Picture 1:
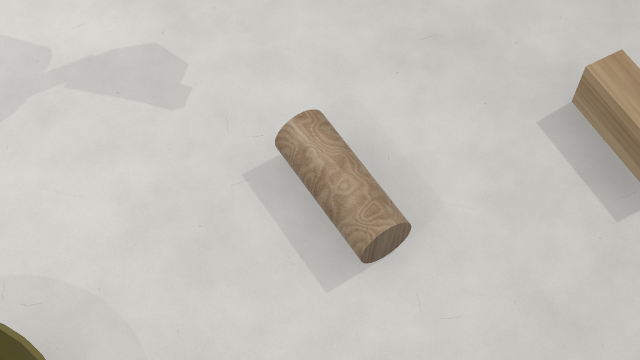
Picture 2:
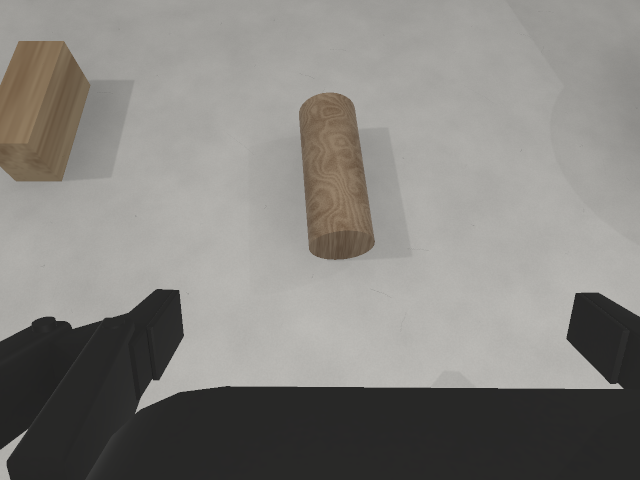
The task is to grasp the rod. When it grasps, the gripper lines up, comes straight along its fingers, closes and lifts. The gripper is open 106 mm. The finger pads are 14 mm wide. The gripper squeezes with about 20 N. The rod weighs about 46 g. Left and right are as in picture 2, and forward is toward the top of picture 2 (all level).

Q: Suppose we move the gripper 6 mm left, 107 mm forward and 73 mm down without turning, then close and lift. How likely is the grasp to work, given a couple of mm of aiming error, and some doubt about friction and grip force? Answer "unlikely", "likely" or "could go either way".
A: could go either way

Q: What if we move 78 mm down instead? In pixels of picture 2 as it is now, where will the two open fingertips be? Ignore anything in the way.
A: (231, 368) and (478, 369)

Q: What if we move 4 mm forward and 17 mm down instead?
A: (199, 316) and (538, 319)
